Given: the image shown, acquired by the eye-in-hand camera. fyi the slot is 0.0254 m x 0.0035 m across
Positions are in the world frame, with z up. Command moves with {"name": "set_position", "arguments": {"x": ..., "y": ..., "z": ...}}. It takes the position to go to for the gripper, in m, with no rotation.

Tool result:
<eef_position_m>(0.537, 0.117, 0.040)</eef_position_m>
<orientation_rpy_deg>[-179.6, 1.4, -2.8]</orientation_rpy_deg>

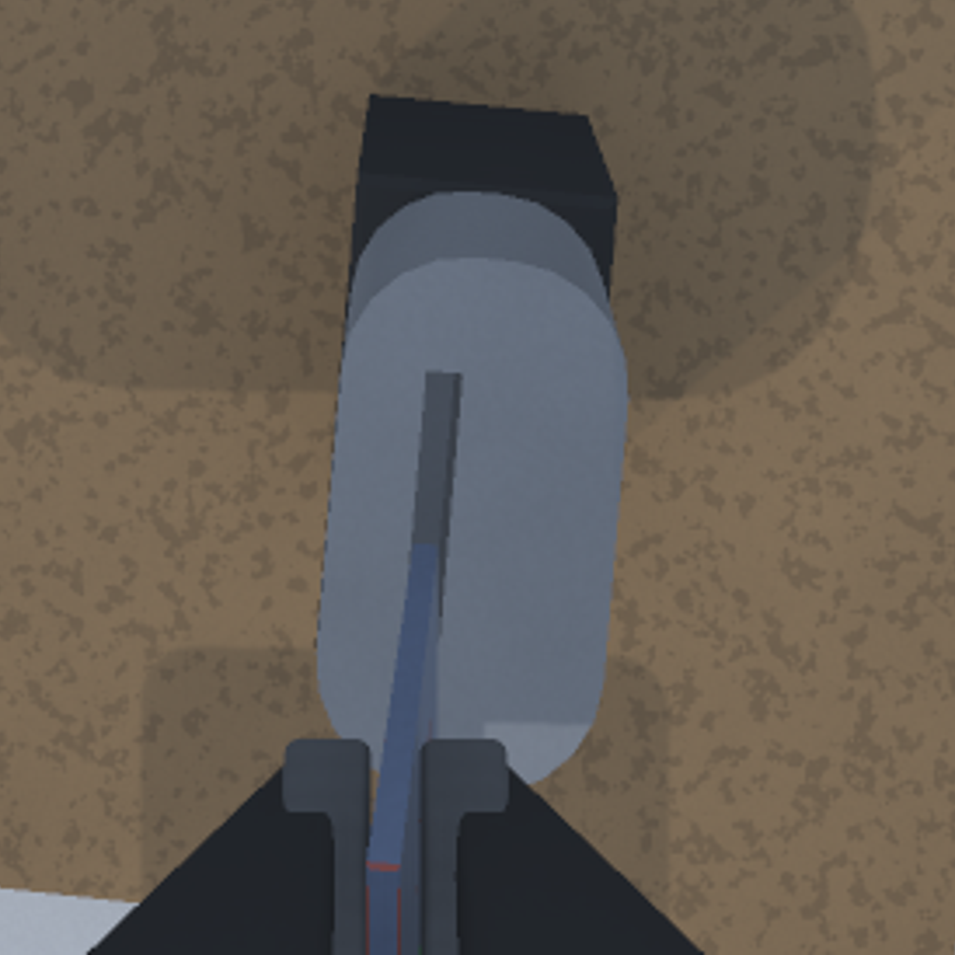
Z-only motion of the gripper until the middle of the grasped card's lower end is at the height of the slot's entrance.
{"name": "set_position", "arguments": {"x": 0.537, "y": 0.117, "z": 0.028}}
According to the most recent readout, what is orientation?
[-179.6, 1.4, -2.8]
